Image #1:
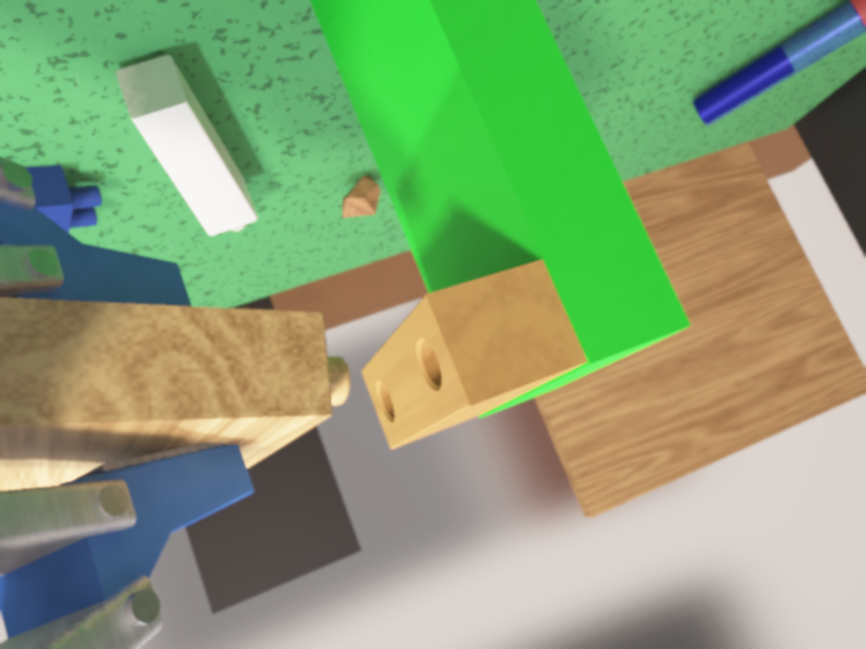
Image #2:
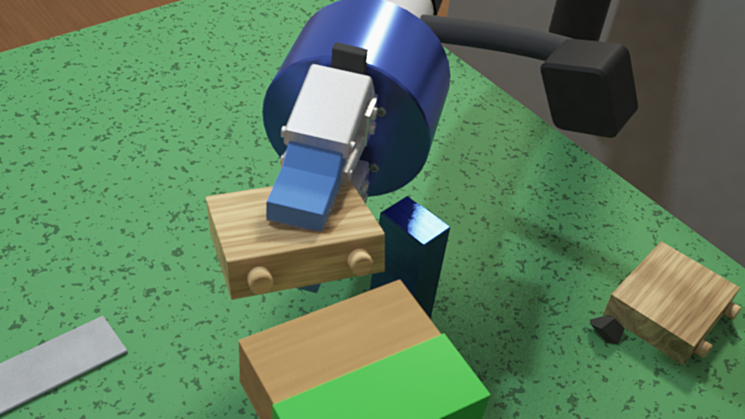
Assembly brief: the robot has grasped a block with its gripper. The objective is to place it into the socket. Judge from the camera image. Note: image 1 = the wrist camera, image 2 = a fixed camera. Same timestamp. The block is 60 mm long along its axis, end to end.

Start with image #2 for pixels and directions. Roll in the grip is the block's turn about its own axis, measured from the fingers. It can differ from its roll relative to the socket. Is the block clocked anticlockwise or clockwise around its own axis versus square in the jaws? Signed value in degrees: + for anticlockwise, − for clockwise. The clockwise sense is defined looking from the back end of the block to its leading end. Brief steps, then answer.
Across its leading end, its midline runs from [250, 287] to [373, 265]
Square in the fingers, that would run from [250, 286] to [373, 265]
So it's rolled about 1° clockwise
So: -1

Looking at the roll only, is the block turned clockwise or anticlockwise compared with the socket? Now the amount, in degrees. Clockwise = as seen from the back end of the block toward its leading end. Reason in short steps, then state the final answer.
Across its leading end, its midline runs from [250, 287] to [373, 265]
Matched to the socket, that would run from [250, 288] to [373, 264]
So it's rolled about 1° anticlockwise
So: Anticlockwise, 1 degree

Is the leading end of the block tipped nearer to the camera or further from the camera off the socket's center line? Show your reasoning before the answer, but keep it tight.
Leading end at [313, 276]
30 mm back along its center line: [294, 237]
If it were straight, that would be at [279, 225]
The difference has a component of 15.1 px further from the camera
At about 1.55 px/mm, that's 15.1 / 1.55 = 9.7 mm
Its back end leans asin(9.7 / 30) = 19° that way, so its leading end points nearer to the camera
So: Nearer

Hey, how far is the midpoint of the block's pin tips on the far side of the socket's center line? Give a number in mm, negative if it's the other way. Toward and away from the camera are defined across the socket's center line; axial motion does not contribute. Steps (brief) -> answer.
Image #2: leading end at [313, 276], socket at [320, 329]
Image #1: leading end at [307, 405], socket at [404, 385]
Let g be the gap along the axis, d the offset away from image #2's camera, and s the offset to the right in image #2
s ≈ 8.4 mm
In image #2 it looks 18.3 mm out along the axis: 0.85 g - 0.53 d + 0.01 s = 18.3
In image #1 it looks -2.7 mm across the axis (down is positive): -0.96 d + 0.28 s = -2.7
Solving: g = 24.7 mm, d = 5.3 mm
So: 5.3

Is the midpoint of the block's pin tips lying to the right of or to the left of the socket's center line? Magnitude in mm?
Right, 8.4 mm

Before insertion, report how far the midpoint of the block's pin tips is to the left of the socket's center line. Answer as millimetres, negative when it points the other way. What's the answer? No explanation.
-8.4
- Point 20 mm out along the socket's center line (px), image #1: [324, 413]
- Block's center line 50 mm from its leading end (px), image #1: [29, 411]
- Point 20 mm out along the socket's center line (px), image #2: [295, 290]
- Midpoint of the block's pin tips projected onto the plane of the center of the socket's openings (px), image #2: [344, 322]
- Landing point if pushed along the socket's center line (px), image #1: [413, 369]

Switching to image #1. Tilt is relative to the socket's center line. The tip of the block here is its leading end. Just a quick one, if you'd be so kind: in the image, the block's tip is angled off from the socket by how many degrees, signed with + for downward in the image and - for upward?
+17°

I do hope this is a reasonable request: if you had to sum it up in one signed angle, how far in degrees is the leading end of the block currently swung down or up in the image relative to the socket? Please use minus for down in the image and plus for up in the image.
-17°
